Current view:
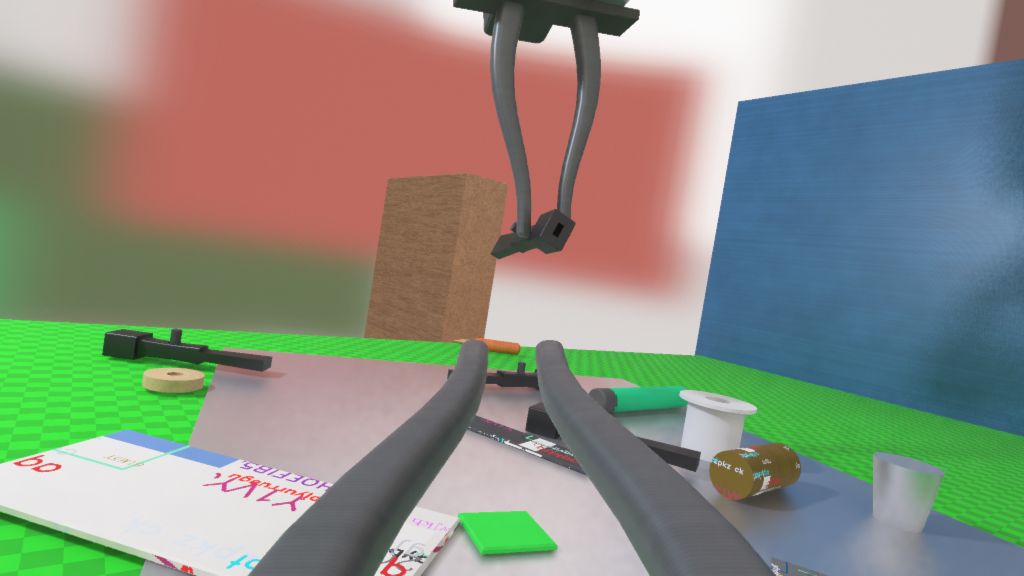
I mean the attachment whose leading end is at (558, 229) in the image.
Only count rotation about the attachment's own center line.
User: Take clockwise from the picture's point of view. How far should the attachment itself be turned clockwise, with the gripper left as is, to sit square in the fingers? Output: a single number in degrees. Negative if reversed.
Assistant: -29.2
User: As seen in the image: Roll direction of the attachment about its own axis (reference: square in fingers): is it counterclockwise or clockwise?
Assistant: clockwise
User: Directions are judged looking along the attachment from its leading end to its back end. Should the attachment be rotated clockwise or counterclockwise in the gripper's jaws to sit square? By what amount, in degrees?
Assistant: counterclockwise, 29.2°
